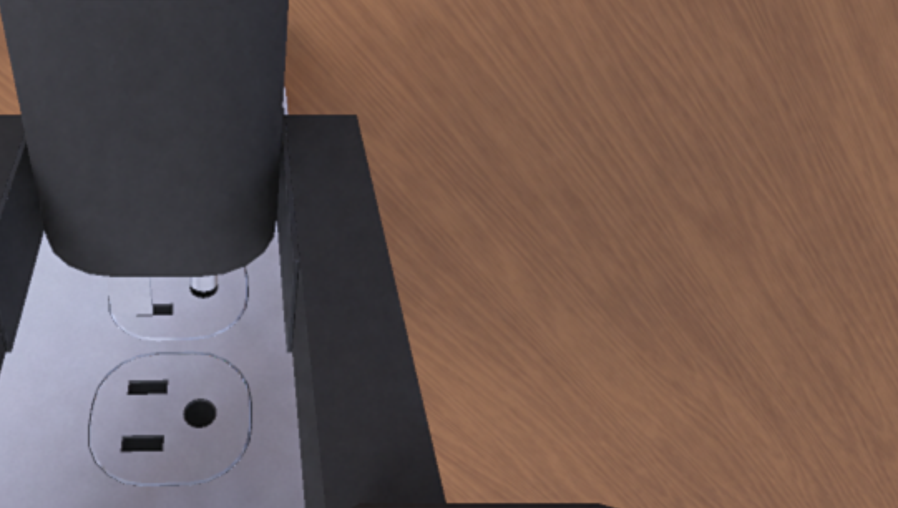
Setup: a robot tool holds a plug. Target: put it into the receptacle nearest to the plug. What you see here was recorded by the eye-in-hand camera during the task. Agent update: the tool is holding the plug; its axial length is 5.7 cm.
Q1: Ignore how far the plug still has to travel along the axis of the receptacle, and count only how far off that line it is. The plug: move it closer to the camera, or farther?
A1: Farther
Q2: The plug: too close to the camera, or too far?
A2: Too close
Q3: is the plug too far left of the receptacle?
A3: no
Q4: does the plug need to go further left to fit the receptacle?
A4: yes
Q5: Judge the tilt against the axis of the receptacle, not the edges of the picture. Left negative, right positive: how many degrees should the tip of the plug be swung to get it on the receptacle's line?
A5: 2°
